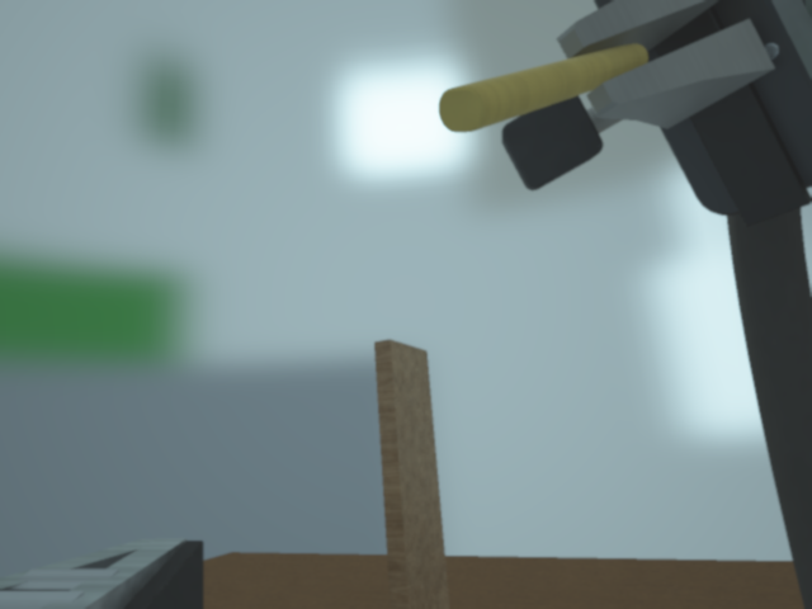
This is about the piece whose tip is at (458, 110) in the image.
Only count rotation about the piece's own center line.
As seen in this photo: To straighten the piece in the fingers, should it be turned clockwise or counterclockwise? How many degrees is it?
Counterclockwise, 29 degrees

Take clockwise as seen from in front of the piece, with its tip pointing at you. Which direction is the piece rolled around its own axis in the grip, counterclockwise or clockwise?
Clockwise
